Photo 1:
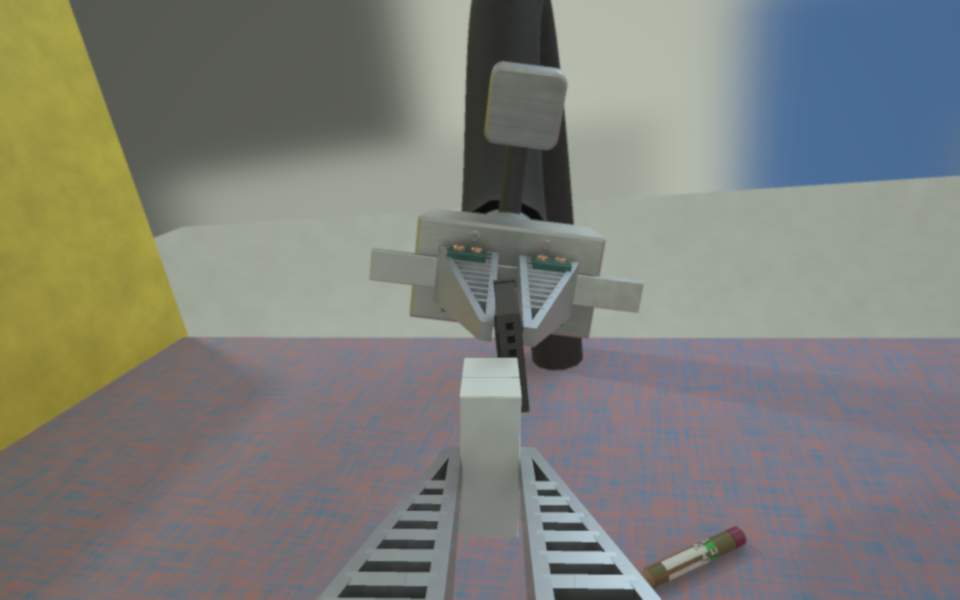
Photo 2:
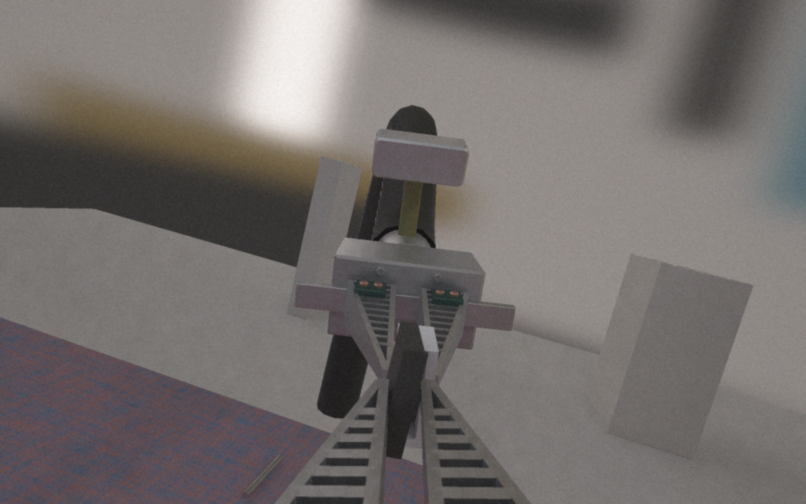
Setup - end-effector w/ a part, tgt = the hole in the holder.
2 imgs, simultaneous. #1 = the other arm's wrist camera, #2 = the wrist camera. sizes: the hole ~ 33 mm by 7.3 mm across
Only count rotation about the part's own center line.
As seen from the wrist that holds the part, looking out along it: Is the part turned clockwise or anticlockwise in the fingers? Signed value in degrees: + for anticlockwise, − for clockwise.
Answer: -13

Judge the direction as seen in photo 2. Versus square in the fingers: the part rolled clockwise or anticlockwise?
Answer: clockwise
